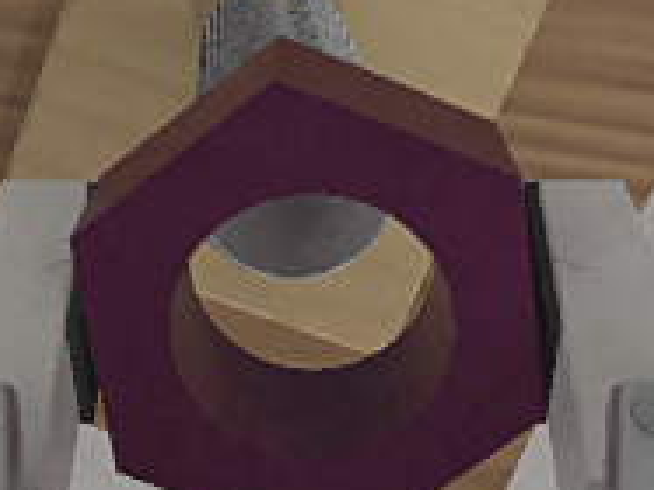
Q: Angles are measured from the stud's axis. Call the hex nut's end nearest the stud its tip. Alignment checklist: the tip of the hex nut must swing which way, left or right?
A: left
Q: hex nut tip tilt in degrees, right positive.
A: 3
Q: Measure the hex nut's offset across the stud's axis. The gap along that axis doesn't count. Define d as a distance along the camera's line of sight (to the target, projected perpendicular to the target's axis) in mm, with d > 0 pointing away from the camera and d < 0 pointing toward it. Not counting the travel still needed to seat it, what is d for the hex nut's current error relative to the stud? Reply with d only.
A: 2
